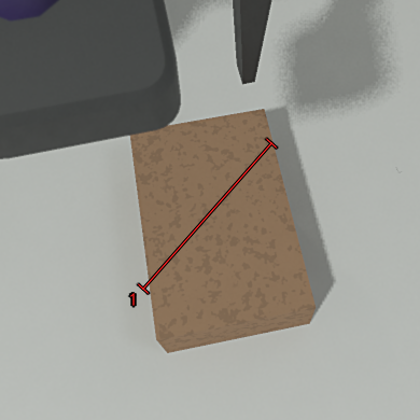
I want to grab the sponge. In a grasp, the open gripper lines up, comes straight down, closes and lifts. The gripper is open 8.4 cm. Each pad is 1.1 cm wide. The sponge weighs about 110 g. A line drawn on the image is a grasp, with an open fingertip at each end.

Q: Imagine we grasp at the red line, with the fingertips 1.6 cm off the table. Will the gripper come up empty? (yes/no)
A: yes
